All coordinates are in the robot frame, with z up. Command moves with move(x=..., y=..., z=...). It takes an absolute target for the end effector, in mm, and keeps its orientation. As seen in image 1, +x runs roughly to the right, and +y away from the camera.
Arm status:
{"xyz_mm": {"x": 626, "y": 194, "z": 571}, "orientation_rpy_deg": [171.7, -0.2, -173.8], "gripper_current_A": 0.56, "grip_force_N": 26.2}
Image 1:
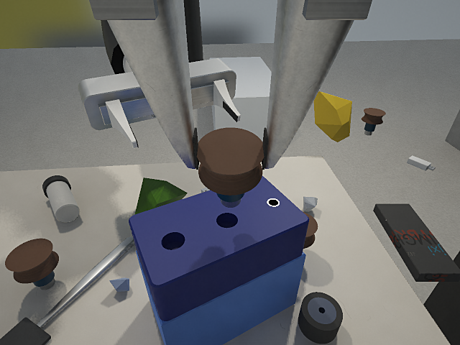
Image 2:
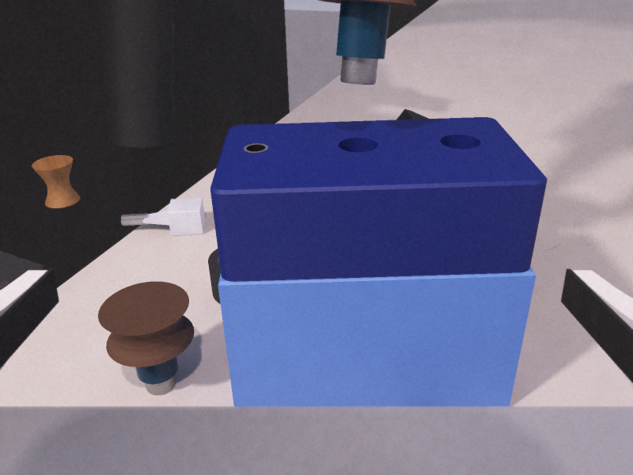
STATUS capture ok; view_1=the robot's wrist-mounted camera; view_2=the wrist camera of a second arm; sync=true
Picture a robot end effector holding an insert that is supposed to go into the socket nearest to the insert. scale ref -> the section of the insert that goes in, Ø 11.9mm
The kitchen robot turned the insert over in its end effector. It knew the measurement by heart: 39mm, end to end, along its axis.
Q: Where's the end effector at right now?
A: {"x": 626, "y": 194, "z": 571}
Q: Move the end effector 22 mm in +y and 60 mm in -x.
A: move(x=566, y=216, z=571)
